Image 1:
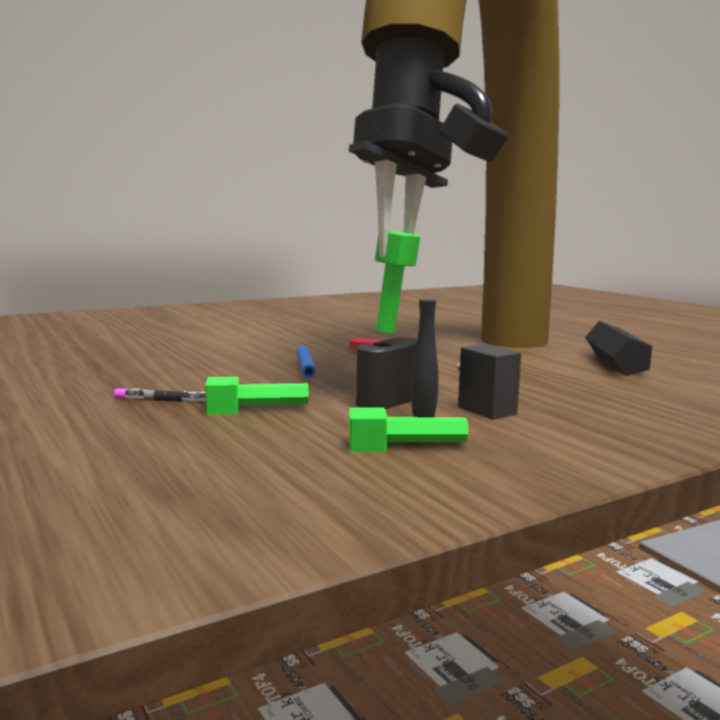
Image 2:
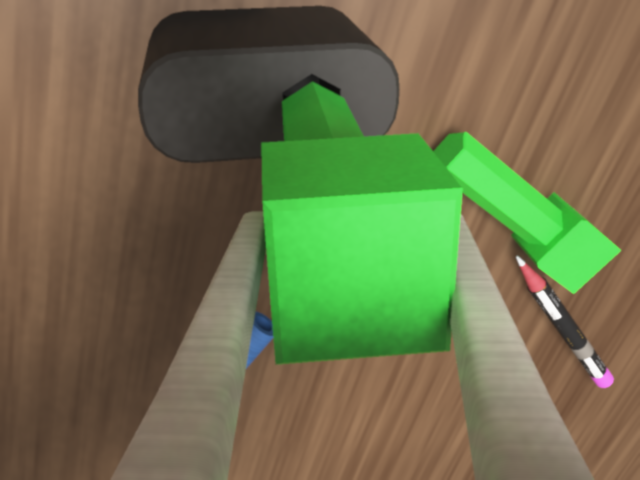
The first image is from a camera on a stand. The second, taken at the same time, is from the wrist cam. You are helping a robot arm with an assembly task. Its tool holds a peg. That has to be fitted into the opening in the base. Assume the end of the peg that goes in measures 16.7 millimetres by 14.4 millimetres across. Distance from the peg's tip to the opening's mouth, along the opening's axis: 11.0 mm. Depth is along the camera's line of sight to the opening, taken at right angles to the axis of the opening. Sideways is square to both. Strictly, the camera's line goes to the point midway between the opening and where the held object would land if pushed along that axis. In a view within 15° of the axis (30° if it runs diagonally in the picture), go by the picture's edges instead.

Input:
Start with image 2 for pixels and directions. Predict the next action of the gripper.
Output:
Swing the peg's back end 3° to the right and 7° away from the viewer, pivoting on its tip. Move the peg 0.7 mm to the right and 2.0 mm away from the viewer. Then push it straight in.
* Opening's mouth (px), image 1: (382,345)
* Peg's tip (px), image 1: (385,331)
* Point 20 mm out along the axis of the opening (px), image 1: (382,320)
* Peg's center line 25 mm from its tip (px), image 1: (389,300)
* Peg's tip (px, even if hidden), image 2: (313,116)
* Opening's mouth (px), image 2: (311,107)
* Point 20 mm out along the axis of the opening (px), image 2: (326,136)
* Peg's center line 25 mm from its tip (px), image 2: (323,149)
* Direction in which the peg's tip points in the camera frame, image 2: [-0.07, -0.44, 0.89]
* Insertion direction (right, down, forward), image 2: [-0.16, -0.51, 0.84]
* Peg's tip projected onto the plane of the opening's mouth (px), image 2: (305,101)
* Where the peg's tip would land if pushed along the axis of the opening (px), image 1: (384,345)
